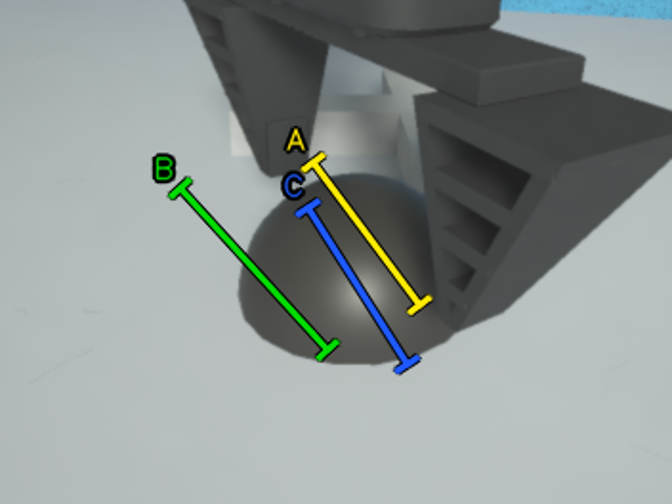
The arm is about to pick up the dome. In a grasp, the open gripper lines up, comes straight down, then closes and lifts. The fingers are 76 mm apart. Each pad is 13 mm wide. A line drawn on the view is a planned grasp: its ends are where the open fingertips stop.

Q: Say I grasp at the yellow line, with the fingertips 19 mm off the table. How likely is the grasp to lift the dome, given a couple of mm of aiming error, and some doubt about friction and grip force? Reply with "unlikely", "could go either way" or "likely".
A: unlikely
